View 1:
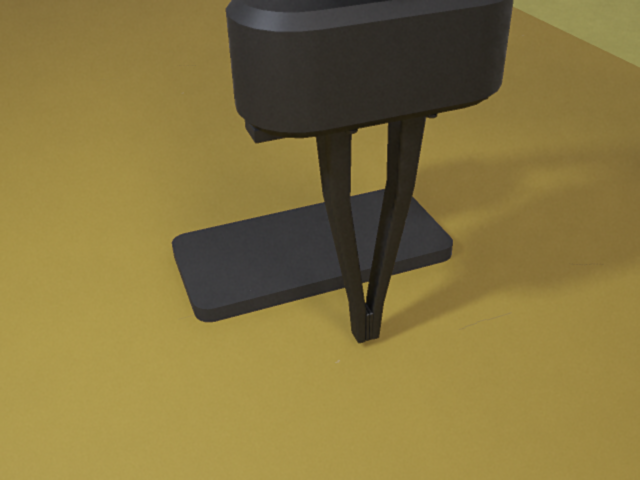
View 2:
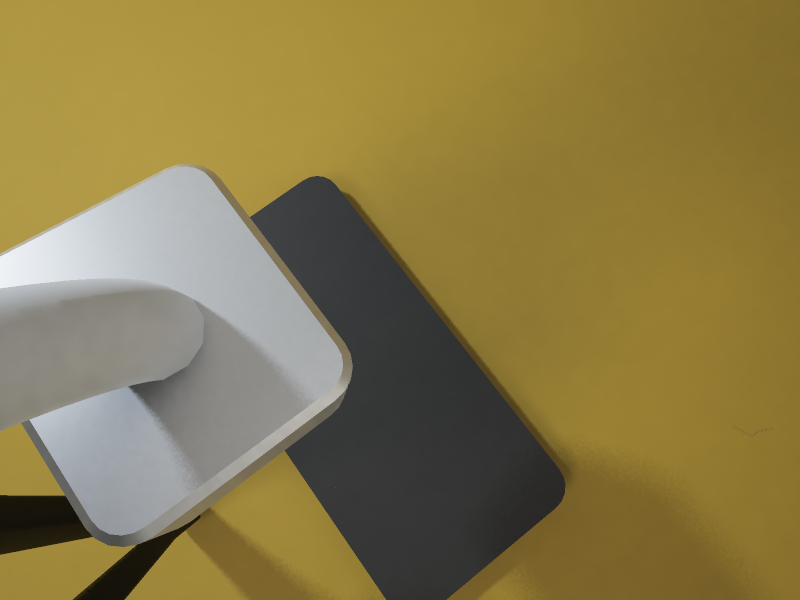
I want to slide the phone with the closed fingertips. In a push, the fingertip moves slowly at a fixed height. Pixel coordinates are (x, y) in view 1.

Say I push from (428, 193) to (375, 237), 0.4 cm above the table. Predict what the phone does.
It slides, and turns clockwise by about 10° (seen from above).
